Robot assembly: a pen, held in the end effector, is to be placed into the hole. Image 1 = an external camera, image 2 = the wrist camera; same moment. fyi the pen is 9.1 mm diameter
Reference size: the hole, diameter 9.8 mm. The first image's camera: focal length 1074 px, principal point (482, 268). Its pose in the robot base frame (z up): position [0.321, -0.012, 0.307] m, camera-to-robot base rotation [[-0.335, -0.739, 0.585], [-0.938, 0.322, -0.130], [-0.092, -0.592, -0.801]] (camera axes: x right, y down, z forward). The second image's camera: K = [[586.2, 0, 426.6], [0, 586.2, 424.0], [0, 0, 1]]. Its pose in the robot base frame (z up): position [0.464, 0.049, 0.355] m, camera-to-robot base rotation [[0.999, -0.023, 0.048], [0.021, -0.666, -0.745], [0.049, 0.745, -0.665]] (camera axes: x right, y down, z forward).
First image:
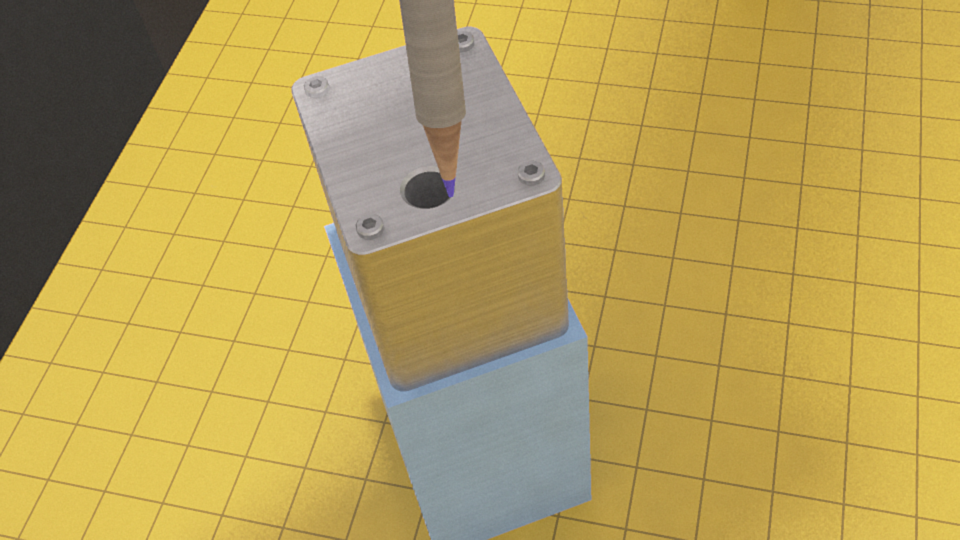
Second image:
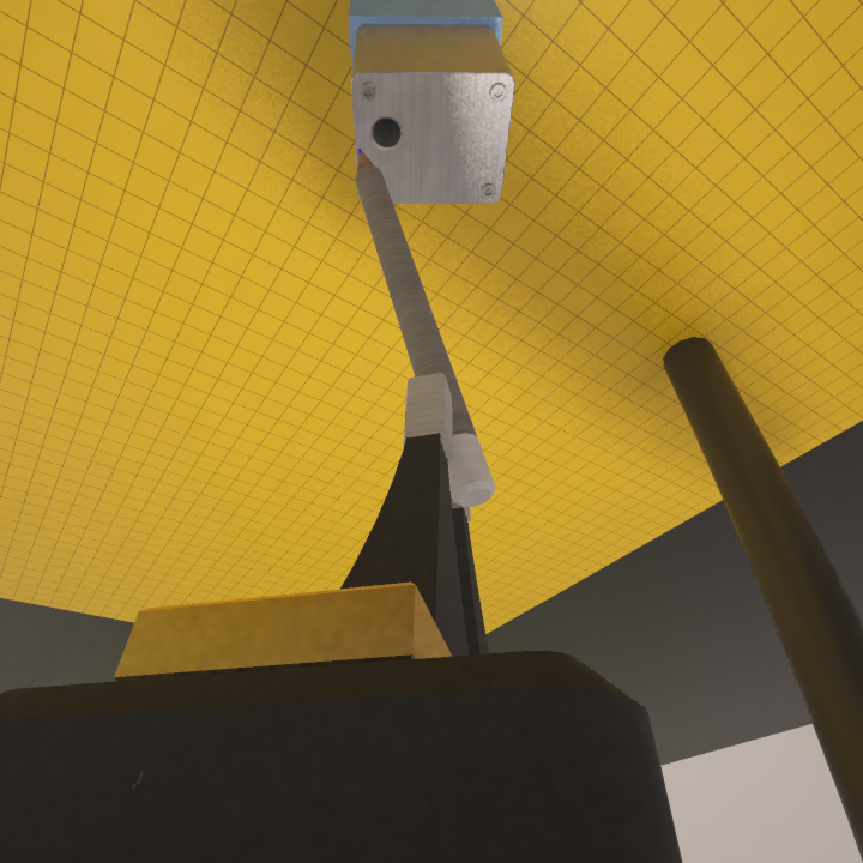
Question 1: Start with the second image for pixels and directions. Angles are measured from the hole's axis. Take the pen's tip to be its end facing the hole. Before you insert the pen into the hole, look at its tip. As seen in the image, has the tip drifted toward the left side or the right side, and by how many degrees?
The left side, 11 degrees
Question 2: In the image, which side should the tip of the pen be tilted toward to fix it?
Right
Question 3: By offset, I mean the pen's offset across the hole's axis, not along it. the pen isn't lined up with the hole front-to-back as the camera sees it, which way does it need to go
forward, toward the camera
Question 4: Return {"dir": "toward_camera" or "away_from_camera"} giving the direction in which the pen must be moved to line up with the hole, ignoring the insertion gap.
{"dir": "toward_camera"}
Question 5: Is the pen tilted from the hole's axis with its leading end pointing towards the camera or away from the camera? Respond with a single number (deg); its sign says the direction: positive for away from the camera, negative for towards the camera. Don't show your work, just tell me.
-4
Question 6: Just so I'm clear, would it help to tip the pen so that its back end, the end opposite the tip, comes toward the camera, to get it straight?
Yes
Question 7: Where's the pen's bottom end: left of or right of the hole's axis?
left
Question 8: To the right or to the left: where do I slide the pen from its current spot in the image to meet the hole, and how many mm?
To the right, 9 mm
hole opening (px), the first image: (427, 187)
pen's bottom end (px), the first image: (451, 195)
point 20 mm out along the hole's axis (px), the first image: (413, 116)
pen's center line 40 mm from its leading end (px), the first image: (427, 6)
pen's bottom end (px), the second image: (359, 149)
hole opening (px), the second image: (386, 134)
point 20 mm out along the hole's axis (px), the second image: (386, 160)
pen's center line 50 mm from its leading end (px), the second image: (388, 236)
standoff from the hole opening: 6 mm
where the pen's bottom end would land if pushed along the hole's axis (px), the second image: (359, 141)
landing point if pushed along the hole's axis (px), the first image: (454, 216)
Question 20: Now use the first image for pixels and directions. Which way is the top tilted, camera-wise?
Away from the camera.
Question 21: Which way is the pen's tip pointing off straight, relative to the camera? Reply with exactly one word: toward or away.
toward
